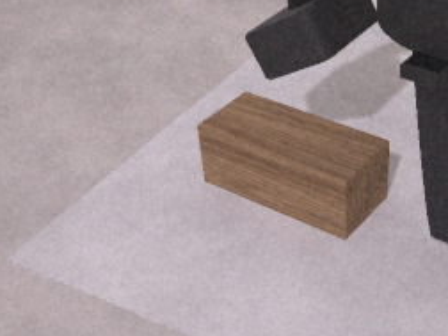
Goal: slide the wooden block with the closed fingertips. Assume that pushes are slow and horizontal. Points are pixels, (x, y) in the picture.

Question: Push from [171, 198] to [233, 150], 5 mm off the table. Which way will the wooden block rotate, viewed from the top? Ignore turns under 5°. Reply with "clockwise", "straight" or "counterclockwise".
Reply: clockwise

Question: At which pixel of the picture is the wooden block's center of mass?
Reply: [292, 161]

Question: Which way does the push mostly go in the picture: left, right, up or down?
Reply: right
